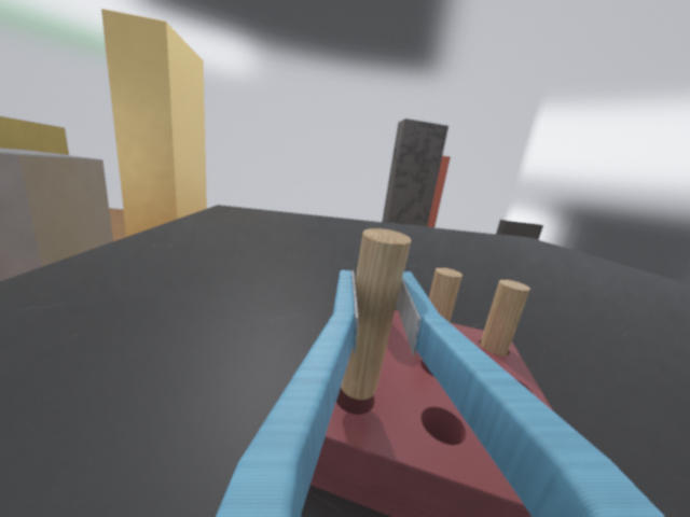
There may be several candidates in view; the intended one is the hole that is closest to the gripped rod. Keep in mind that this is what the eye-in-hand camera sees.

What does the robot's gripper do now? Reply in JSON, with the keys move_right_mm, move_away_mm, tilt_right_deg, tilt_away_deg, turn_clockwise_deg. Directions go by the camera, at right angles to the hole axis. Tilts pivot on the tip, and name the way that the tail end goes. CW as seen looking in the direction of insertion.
{"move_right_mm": -0.7, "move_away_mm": 3.5, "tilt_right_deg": -1, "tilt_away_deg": 5, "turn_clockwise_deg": 0}
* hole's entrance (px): (354, 397)
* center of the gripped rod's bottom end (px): (358, 383)
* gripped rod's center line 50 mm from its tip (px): (376, 292)
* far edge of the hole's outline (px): (357, 383)
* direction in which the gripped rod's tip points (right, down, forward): [-0.13, 0.92, 0.37]
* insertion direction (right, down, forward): [-0.12, 0.95, 0.29]
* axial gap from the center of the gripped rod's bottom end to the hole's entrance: 12.0 mm
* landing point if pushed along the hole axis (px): (355, 403)
